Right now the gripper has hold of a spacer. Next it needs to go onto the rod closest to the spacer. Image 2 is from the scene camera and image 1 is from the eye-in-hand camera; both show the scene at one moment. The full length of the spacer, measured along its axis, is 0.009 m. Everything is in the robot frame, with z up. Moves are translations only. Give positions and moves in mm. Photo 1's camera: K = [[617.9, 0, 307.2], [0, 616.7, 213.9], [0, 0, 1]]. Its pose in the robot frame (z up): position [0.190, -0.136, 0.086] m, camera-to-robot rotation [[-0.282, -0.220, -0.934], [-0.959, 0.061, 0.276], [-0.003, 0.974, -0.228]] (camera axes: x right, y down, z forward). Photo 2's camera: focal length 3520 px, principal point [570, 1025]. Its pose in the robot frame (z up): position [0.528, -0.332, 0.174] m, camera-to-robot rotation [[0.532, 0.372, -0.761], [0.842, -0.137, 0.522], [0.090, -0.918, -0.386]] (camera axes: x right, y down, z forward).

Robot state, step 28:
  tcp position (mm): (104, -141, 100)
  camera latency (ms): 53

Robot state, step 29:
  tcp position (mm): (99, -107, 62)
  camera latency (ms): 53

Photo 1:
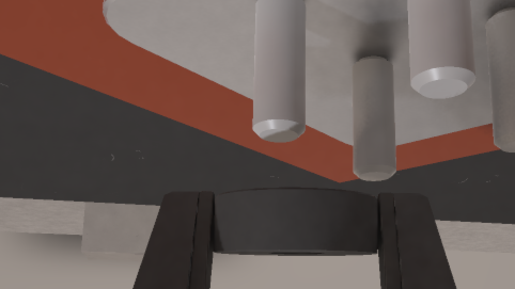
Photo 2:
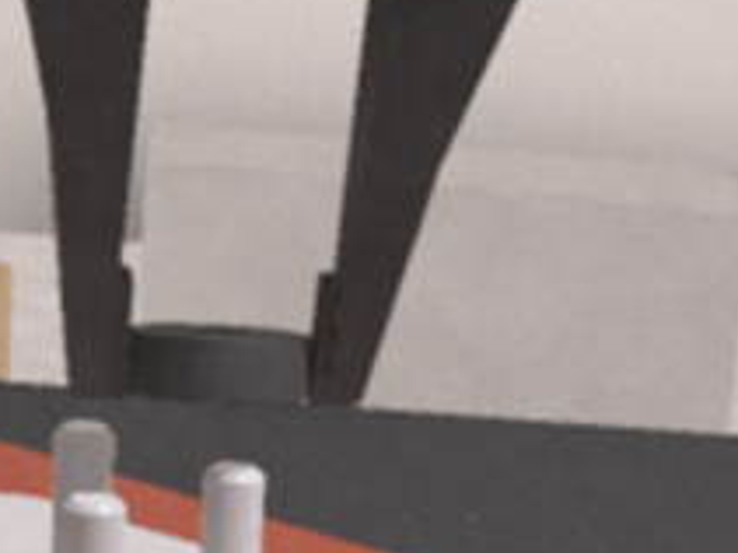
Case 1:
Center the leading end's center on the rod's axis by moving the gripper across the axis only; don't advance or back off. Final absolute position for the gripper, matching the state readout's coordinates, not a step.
(103, -105, 62)
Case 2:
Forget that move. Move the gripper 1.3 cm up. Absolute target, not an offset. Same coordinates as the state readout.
(99, -107, 75)
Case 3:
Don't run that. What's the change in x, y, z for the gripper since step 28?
(-5, 34, -38)
